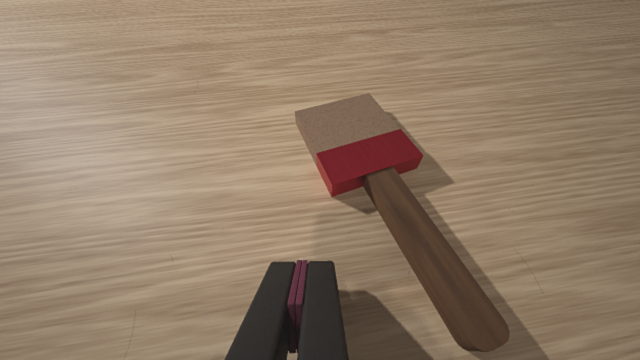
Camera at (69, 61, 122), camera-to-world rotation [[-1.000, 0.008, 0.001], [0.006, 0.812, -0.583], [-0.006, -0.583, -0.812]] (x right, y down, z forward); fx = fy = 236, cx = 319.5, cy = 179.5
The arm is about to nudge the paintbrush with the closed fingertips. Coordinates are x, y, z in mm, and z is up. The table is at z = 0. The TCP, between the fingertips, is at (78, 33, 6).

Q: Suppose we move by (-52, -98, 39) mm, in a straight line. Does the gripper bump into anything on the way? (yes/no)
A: no

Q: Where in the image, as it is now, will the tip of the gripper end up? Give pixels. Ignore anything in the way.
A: (393, 80)

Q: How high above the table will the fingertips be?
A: 45 mm

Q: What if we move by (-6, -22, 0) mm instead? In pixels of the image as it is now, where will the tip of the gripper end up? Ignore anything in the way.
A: (316, 232)

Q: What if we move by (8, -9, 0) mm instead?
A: (286, 259)
